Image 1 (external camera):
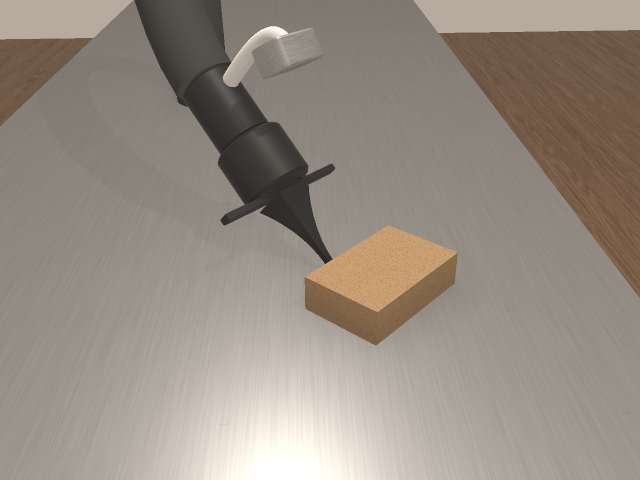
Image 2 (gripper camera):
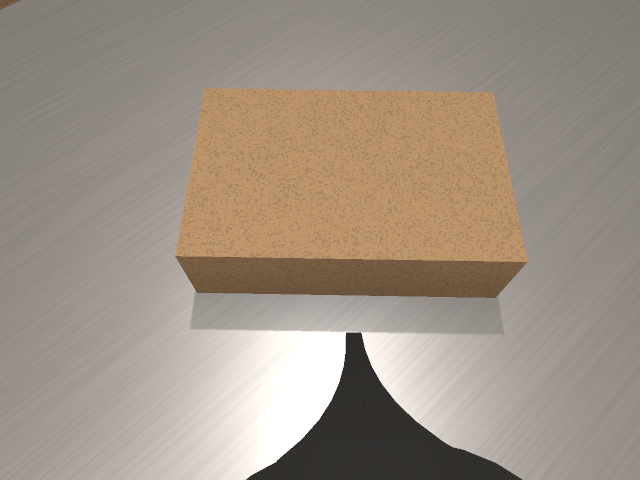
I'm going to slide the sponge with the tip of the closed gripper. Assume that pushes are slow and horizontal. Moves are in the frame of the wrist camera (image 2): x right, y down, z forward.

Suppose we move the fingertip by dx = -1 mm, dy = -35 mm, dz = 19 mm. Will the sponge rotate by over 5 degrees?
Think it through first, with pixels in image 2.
The push goes from (353, 338) to (345, 228).
In image 2, it goes mostly up.
The center of mass is at (347, 190). Projected to the push's height, it's at (346, 199).
The push's line passes through the center of mass.
Pushing up, through the center of mass, slides it with almost no turn.
Answer: No.

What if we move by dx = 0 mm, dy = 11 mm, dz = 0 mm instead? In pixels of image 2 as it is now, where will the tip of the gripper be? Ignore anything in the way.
(353, 373)

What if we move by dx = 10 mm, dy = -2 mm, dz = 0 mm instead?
(386, 331)
